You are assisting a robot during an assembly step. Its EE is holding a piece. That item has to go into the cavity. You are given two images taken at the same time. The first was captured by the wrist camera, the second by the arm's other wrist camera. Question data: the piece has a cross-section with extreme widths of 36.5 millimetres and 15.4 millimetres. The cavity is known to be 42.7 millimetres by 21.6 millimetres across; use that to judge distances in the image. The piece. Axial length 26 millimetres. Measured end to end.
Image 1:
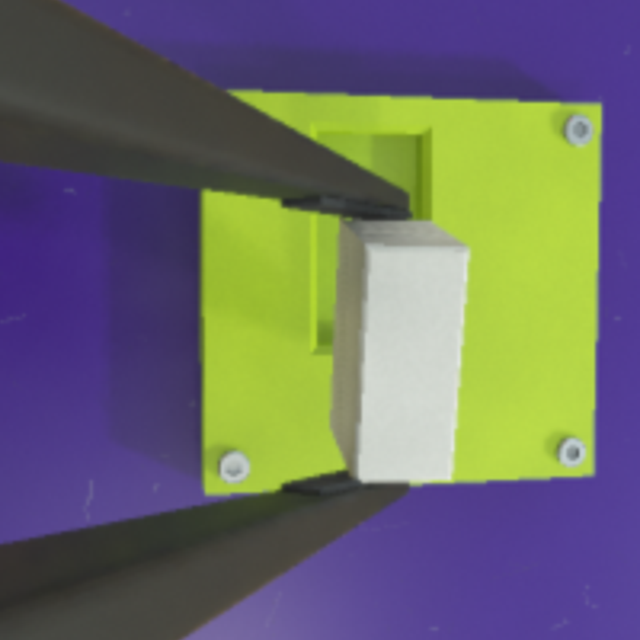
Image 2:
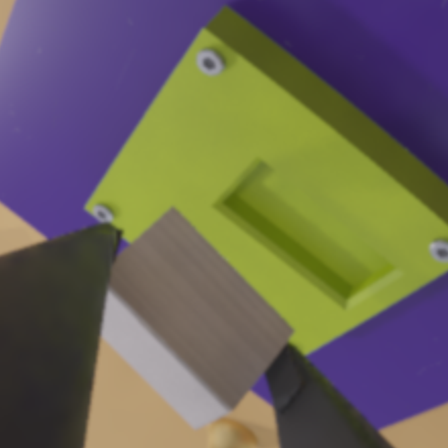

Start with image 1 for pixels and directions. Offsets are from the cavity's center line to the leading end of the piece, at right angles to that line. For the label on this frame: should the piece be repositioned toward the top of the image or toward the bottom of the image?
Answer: Top
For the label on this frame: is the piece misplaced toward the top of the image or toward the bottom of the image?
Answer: Bottom
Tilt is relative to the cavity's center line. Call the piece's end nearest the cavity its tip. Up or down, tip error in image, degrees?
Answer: Up 10°
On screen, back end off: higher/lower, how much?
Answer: Lower, 10°
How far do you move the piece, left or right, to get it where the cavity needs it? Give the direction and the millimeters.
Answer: 5.6 mm right
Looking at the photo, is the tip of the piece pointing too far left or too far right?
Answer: It's pointing too far right.
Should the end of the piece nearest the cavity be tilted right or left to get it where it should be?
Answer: left
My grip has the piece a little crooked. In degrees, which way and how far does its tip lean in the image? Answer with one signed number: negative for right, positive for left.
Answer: -2°
